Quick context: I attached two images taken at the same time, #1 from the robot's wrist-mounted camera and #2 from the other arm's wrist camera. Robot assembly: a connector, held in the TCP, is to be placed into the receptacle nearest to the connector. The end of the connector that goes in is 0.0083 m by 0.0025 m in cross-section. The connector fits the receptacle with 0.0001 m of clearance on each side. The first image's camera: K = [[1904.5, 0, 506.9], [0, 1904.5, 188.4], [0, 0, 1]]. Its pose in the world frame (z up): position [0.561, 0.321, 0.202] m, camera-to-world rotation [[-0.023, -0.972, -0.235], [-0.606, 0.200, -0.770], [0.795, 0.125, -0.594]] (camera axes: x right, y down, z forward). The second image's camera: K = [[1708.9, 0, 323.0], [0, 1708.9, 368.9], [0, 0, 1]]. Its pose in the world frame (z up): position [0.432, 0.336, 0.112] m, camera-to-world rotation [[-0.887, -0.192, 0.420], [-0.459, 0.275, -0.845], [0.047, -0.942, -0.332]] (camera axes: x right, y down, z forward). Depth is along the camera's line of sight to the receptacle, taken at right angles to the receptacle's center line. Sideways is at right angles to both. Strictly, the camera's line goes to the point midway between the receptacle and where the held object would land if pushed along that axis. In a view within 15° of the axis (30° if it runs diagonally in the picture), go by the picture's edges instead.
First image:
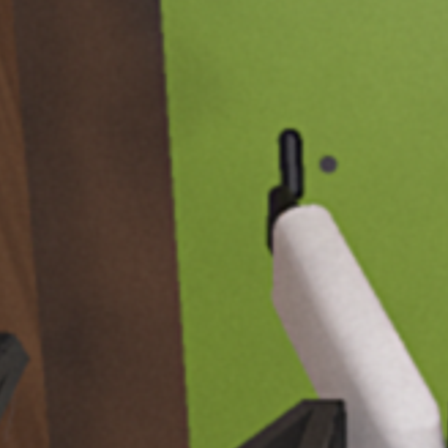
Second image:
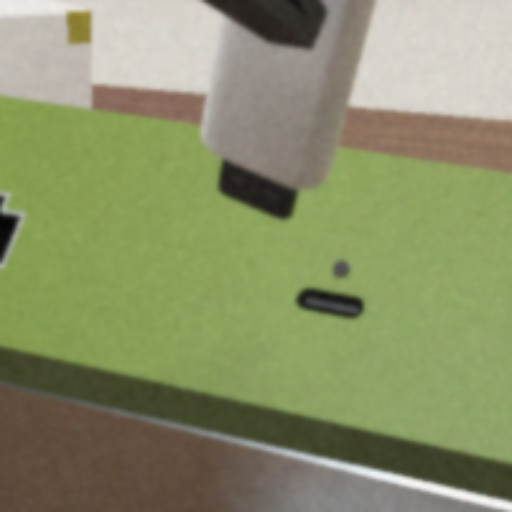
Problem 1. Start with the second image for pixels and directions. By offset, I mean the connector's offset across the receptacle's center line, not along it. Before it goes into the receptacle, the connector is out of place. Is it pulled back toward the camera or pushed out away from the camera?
Pushed out

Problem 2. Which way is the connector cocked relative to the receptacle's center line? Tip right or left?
left

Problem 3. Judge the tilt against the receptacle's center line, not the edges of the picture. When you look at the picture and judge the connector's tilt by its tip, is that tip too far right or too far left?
The tip is too far left.

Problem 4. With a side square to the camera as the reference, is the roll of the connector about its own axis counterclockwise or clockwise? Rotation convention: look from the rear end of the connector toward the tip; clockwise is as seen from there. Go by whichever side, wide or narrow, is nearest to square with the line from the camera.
clockwise
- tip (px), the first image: (278, 216)
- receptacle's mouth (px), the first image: (291, 165)
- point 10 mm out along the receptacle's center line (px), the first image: (281, 185)
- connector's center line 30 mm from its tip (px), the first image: (379, 409)
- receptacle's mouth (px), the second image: (329, 303)
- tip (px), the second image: (255, 200)
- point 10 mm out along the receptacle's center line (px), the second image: (299, 266)
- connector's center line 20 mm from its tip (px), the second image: (286, 58)
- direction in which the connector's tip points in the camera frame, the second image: [-0.18, 0.57, 0.80]
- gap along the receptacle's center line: 24 mm
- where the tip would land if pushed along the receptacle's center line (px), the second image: (332, 293)
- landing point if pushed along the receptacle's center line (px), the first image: (301, 164)

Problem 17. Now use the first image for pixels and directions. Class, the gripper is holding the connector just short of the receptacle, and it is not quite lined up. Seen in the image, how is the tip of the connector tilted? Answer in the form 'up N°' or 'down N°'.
up 22.0°
